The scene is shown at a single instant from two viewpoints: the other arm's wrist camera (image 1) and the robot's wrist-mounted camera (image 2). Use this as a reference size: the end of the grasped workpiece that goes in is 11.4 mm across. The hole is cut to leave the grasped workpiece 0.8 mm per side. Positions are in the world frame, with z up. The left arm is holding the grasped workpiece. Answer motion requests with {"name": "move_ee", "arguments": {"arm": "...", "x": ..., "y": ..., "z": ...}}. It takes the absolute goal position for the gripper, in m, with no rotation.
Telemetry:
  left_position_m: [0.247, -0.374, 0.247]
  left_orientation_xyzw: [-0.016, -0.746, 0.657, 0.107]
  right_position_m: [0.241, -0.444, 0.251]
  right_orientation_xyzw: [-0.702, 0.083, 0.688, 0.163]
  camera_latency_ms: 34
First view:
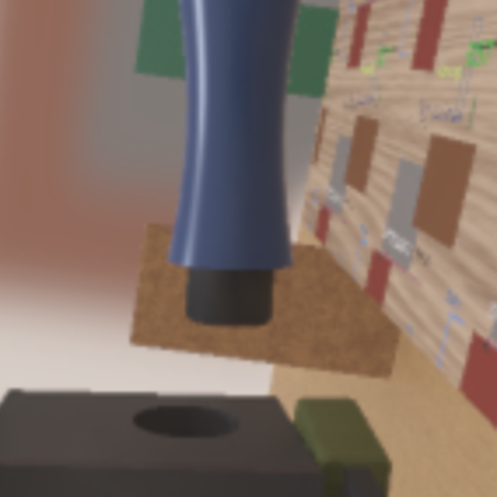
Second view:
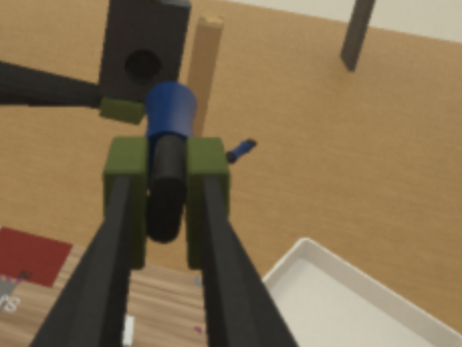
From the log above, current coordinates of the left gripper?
[0.247, -0.374, 0.247]
